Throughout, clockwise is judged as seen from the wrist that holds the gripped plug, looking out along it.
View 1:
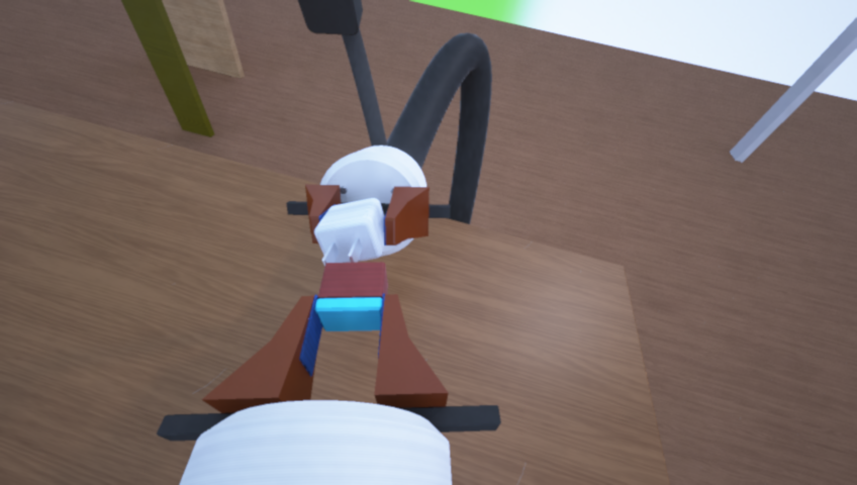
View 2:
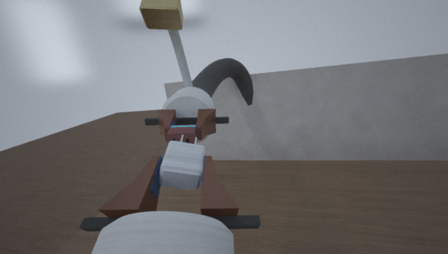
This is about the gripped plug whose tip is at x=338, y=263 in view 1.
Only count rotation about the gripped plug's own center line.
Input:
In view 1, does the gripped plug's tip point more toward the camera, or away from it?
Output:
toward
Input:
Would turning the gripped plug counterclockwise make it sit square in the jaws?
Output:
yes
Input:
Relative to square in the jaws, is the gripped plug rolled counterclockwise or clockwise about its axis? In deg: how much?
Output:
clockwise, 13°
